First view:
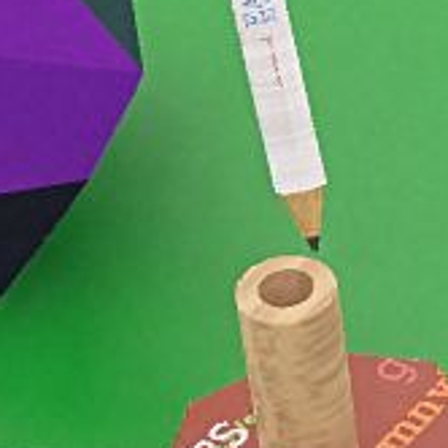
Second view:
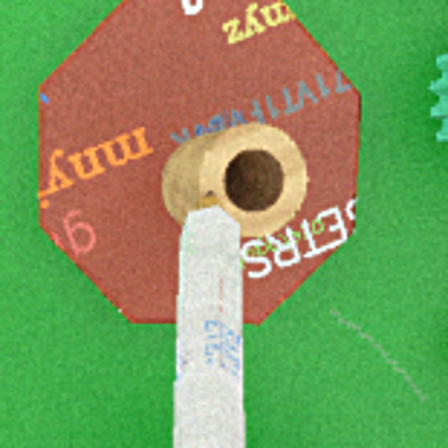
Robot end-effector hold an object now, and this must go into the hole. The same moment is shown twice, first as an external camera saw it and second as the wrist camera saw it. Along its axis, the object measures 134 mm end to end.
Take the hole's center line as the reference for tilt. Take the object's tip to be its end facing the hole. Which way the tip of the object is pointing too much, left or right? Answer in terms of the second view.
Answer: It points too much to the right.
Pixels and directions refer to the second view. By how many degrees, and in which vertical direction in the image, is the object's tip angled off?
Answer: 30° up
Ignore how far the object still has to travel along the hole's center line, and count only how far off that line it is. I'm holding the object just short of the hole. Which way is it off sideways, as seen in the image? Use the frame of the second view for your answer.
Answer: Left.
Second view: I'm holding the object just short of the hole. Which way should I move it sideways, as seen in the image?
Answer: Right.
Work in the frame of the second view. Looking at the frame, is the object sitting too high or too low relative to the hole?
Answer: Too low
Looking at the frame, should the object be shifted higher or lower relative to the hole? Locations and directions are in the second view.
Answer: Higher
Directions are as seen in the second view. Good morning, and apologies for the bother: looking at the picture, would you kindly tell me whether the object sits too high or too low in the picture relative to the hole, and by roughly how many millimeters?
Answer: Too low, by 2 mm
